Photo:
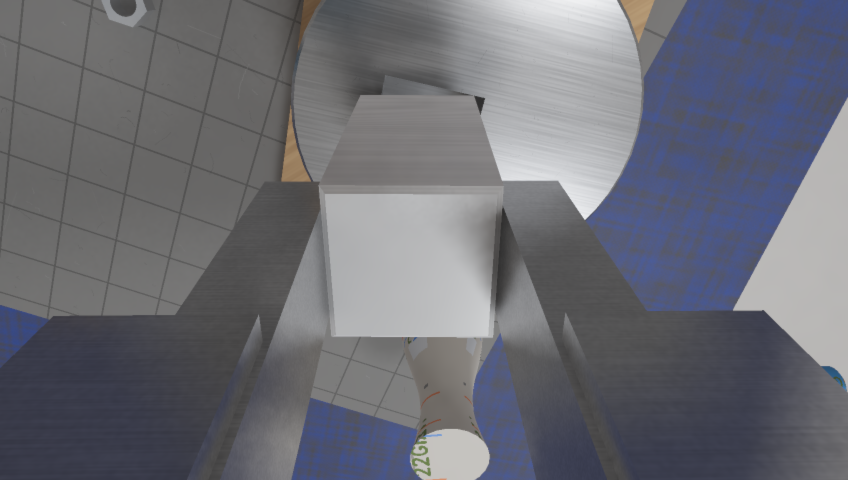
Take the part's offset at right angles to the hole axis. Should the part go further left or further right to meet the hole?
right

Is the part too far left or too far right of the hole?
left

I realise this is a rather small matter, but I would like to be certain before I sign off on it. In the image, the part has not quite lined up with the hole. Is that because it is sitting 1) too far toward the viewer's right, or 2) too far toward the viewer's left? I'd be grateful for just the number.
2

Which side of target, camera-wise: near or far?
Near.

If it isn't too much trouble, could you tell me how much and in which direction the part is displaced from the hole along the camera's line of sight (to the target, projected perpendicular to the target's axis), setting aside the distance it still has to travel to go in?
1.7 mm toward the camera

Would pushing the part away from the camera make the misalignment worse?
No

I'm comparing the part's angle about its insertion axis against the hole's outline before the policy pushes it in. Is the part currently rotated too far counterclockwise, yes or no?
Yes.
